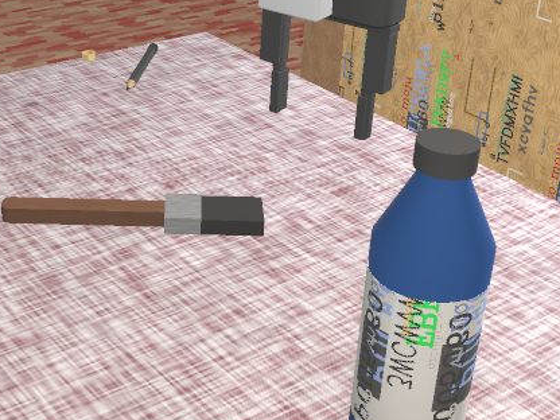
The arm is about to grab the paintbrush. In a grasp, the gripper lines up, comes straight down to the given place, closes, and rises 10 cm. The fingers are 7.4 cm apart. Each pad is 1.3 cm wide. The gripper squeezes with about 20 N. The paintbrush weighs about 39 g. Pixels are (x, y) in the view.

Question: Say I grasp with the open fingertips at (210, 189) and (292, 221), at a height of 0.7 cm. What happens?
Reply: It slips out as the fingers close.
